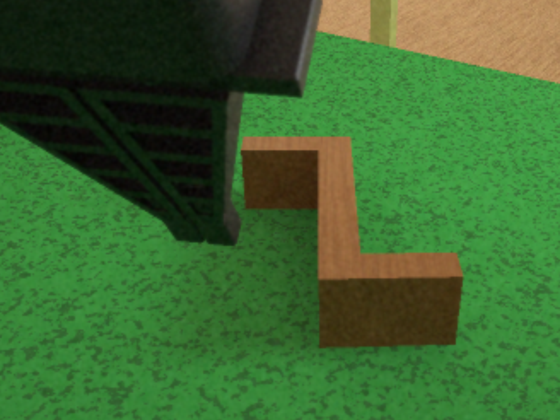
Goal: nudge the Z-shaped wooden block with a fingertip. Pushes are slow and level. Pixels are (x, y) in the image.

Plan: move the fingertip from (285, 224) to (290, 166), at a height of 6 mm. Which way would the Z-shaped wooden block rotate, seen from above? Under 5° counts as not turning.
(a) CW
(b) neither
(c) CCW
a
